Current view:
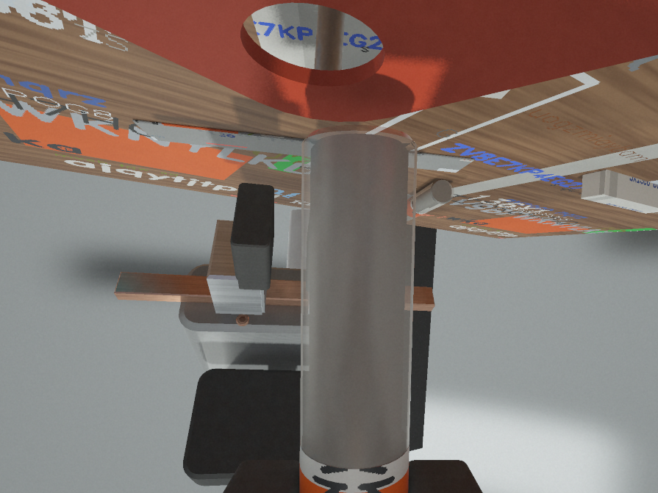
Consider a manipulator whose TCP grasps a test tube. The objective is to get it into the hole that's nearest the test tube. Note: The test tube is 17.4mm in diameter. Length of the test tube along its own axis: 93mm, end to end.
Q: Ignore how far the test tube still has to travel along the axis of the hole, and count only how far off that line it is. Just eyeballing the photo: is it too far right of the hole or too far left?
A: It's too far right.

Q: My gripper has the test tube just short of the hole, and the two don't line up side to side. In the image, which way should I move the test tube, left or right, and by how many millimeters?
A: Left, 7 mm

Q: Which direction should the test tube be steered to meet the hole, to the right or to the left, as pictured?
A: It should be steered to the left.

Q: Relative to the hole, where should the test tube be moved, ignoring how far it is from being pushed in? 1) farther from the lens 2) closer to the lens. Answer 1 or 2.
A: 2

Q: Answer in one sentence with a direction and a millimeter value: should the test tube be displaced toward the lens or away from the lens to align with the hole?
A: It should be displaced 8 mm toward the lens.

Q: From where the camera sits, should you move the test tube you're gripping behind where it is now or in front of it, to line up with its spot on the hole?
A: In front

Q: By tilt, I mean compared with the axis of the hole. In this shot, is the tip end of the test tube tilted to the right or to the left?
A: It's tilted to the left.

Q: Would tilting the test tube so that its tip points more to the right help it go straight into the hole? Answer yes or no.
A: yes

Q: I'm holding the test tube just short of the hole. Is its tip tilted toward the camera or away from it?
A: Toward the camera.

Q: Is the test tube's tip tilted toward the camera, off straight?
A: Yes.

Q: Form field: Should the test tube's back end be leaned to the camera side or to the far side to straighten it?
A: The back end should be leaned 4° to the camera side.
